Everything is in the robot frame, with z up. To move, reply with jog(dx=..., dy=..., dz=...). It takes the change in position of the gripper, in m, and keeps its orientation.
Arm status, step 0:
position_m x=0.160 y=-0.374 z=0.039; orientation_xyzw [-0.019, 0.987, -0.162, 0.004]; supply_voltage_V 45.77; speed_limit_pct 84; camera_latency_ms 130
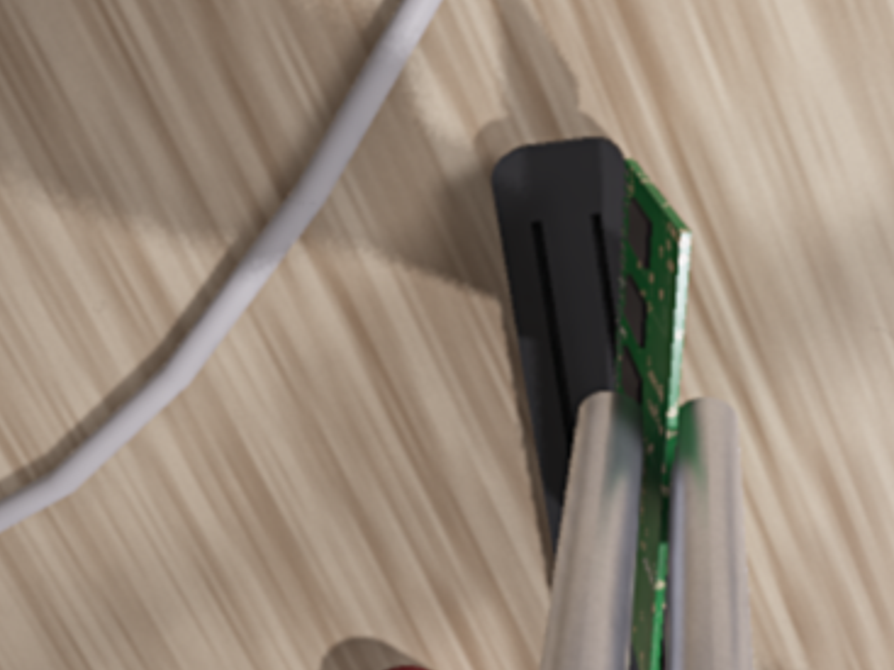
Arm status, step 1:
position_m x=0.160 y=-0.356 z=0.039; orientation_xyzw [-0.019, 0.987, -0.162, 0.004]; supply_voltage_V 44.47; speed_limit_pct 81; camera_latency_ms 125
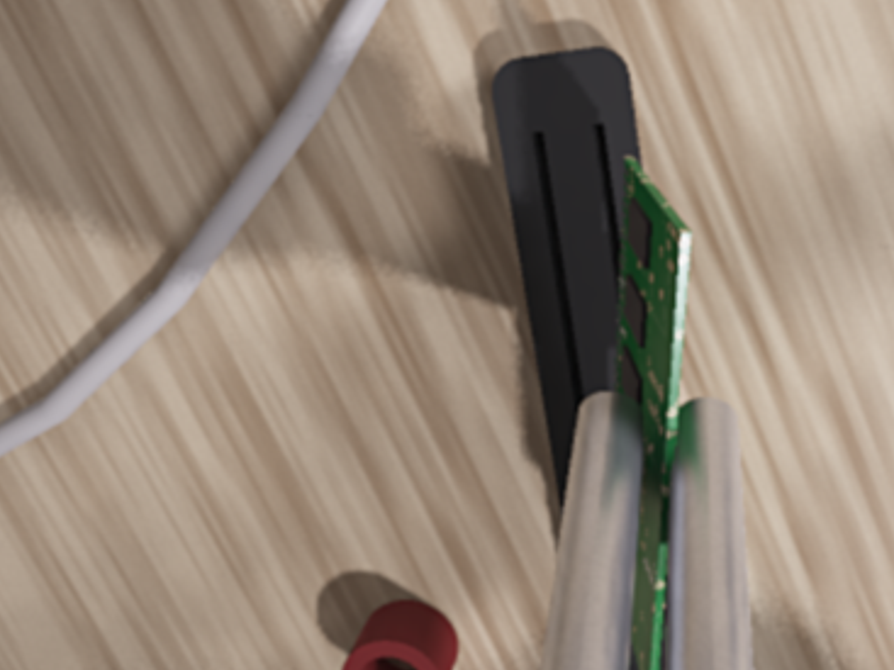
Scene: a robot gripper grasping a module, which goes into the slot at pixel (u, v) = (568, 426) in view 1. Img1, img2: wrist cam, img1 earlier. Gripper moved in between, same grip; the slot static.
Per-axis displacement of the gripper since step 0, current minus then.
x=0.000 y=0.018 z=0.000
